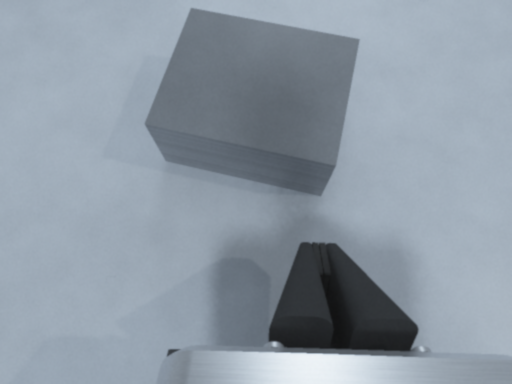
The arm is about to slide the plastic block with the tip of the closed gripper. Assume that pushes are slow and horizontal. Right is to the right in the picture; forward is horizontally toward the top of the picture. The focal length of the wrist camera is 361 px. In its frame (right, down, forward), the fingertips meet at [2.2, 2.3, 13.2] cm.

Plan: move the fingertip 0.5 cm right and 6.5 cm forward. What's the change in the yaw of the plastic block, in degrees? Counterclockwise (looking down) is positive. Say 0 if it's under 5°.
28
